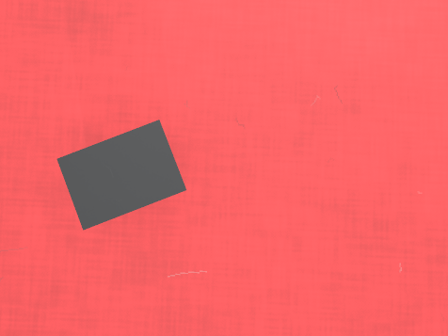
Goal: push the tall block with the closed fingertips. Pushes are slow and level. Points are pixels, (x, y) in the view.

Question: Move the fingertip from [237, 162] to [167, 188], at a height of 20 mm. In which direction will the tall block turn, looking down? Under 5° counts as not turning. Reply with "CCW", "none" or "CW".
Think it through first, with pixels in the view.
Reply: In the view, it goes mostly left.
The center of mass is at [128, 174].
The push's line passes below the center of mass.
Pushing left, below the center of mass, turns it clockwise.
Answer: CW
